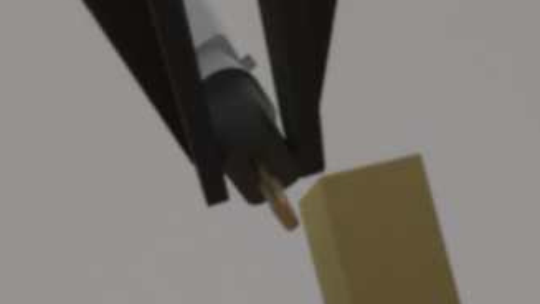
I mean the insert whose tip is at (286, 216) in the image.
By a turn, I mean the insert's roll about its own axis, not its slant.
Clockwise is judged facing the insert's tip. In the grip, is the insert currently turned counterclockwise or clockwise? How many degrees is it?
19° counterclockwise
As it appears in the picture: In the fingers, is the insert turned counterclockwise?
yes
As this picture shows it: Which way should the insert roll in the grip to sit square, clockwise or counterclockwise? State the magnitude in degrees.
19° clockwise
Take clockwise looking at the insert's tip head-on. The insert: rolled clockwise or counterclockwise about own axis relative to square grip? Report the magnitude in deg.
19° counterclockwise
